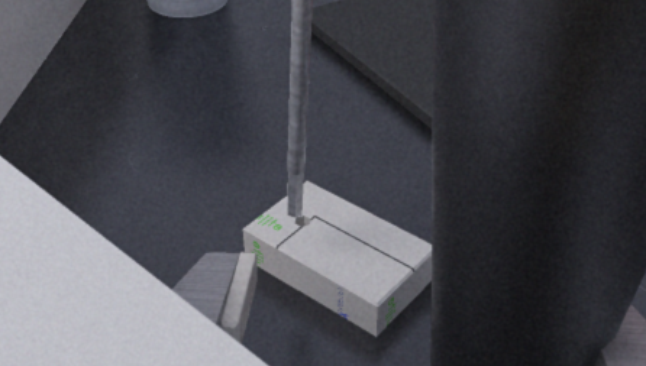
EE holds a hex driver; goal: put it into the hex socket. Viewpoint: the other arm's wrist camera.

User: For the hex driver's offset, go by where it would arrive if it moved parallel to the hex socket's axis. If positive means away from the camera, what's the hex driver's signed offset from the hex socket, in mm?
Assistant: -7.7 mm
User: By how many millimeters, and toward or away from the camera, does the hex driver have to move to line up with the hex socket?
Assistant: 7.7 mm away from the camera.
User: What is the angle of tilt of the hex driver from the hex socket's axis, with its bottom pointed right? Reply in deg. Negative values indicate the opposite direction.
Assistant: -3
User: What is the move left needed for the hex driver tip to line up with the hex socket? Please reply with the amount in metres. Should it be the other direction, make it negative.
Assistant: -0.0015
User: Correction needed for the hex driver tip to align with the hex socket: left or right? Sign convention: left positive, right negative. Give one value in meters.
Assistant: -0.0015
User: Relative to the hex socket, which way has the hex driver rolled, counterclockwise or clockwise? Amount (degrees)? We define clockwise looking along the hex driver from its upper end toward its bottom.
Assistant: Unclear from this view: somewhere between 5 deg counterclockwise and 39 deg counterclockwise. A closer look or another angle would help.
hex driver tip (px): [294, 213]
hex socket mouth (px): [302, 221]
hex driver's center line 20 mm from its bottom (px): [297, 121]
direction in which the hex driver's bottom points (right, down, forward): [-0.06, 0.77, 0.64]
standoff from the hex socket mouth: 0.0088 m
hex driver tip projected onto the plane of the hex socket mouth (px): [295, 248]
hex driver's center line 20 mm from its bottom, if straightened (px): [291, 121]
